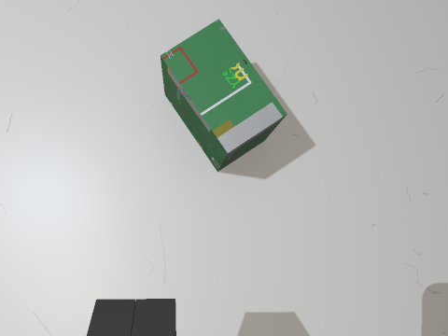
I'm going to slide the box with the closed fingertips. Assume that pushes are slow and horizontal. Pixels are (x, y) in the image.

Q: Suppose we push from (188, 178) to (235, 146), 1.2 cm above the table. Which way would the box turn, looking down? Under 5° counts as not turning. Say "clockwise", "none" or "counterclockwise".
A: counterclockwise
